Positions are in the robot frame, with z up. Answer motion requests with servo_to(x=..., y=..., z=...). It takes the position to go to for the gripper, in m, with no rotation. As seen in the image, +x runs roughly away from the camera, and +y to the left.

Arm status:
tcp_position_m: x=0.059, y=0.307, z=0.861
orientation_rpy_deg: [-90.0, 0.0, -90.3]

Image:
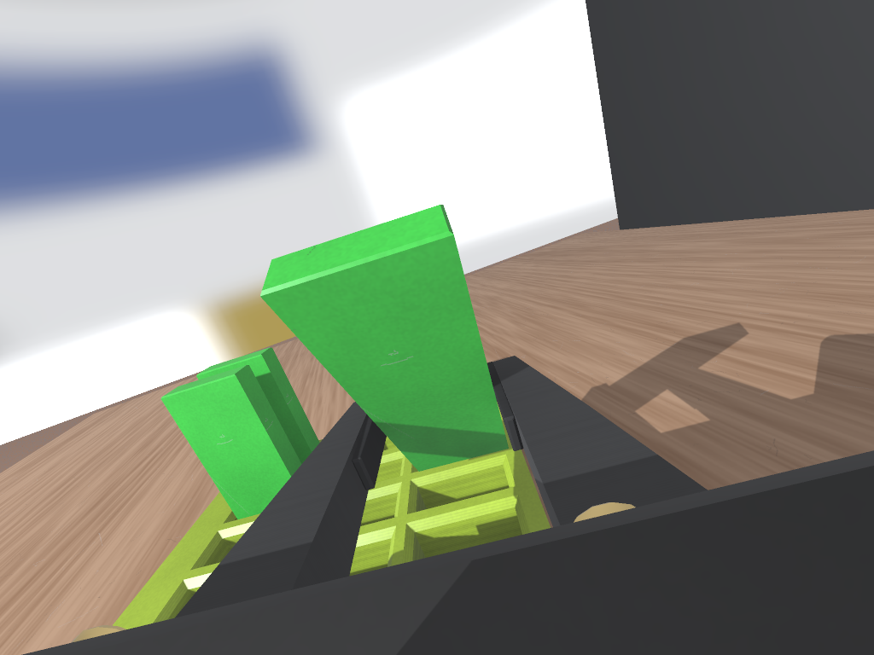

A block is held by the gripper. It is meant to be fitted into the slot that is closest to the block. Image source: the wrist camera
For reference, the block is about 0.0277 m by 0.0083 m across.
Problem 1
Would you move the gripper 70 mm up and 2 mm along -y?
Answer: servo_to(x=0.059, y=0.305, z=0.931)
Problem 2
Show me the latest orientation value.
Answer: [-90.0, 0.0, -90.3]
